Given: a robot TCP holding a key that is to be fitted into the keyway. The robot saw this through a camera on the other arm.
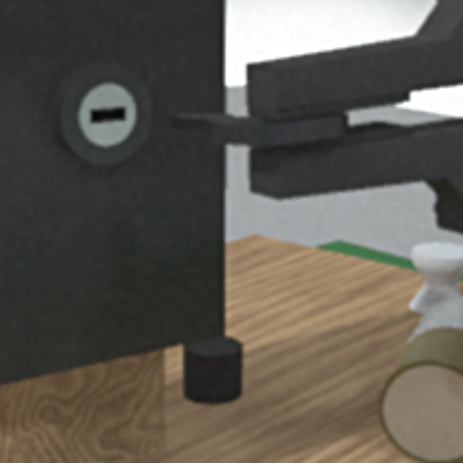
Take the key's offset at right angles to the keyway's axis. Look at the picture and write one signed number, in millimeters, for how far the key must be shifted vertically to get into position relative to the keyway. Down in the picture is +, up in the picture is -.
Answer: +3.8 mm
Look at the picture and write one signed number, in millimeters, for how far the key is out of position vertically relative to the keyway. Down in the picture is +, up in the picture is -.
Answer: -3.8 mm
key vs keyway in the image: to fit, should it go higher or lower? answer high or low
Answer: low
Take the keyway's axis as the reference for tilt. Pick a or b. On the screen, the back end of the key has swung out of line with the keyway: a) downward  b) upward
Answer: b
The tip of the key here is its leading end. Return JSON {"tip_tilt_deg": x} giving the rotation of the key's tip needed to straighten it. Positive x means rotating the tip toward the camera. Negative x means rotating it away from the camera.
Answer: {"tip_tilt_deg": 7}
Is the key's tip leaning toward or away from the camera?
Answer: It's leaning away from the camera.
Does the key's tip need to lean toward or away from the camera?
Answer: It needs to lean toward the camera.
